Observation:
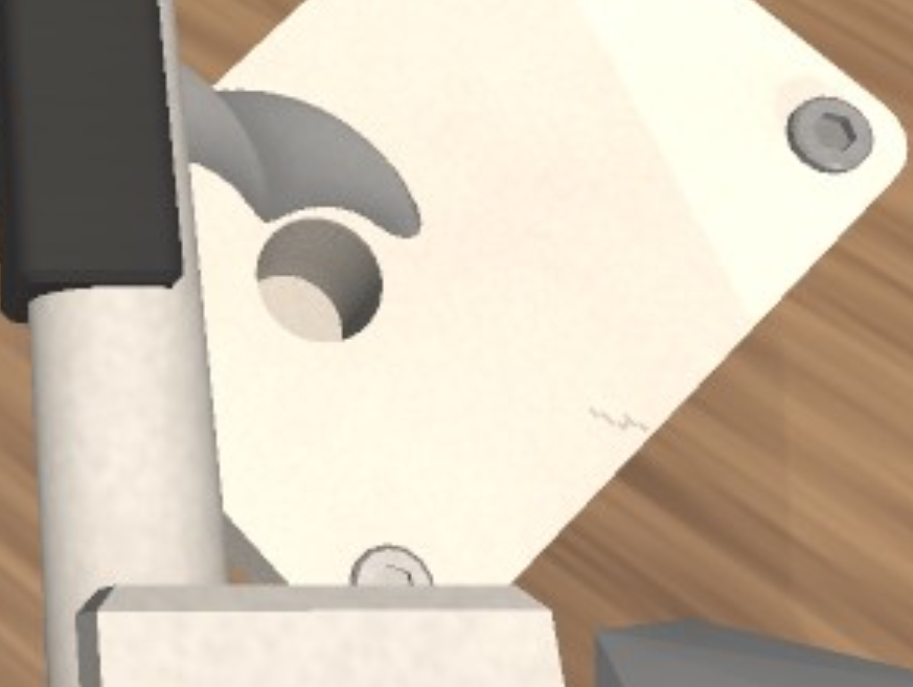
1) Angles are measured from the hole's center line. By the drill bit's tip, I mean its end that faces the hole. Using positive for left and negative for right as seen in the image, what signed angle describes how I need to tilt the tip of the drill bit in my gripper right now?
34°

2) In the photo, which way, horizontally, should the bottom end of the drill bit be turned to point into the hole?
Left

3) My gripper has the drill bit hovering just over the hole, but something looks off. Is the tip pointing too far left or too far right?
Too far right.

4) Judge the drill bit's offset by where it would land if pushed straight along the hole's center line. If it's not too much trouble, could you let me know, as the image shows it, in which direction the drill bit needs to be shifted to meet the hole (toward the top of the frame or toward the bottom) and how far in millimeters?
Toward the bottom of the frame, 4.9 mm

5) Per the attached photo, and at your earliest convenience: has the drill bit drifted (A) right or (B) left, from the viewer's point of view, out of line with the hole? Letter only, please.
A
